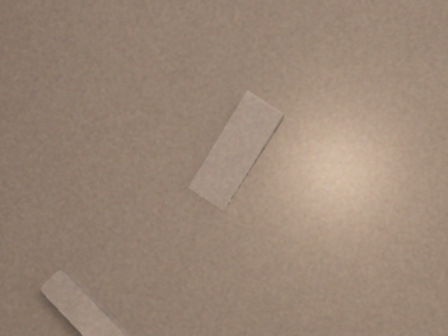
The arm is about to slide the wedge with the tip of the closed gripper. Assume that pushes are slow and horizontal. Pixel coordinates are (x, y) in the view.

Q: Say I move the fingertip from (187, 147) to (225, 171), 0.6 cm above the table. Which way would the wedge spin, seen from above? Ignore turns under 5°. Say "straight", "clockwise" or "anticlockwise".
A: anticlockwise
